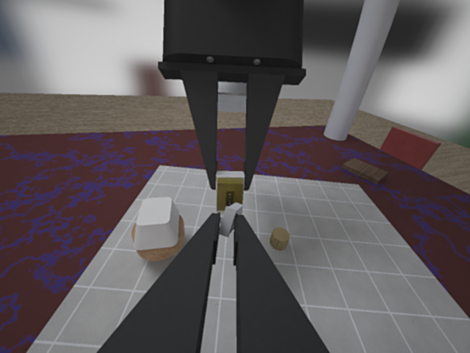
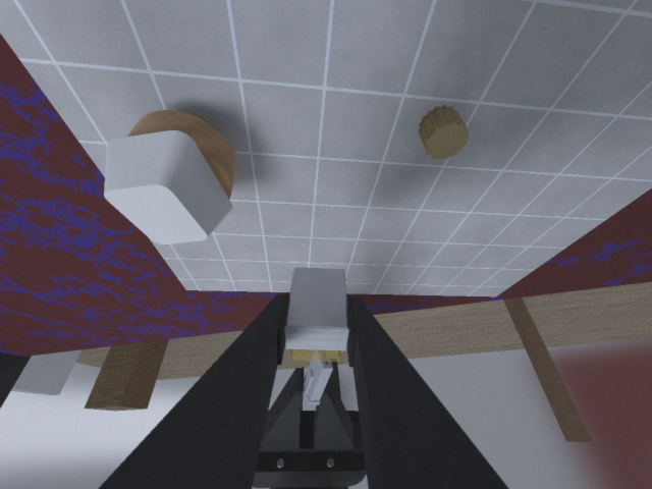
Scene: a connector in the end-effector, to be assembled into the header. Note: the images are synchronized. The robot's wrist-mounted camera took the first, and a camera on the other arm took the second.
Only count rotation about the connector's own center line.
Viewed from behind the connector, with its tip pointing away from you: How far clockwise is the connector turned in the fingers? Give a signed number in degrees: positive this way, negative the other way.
+13
